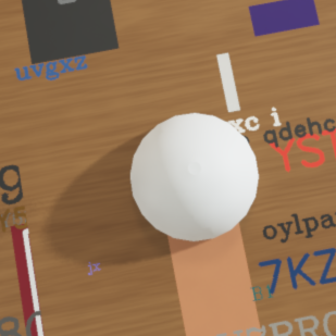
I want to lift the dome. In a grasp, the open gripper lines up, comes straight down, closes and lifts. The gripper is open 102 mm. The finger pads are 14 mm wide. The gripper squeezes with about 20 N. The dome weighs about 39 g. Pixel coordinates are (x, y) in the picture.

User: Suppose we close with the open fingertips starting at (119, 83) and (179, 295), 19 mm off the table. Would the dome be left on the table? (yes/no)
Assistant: yes
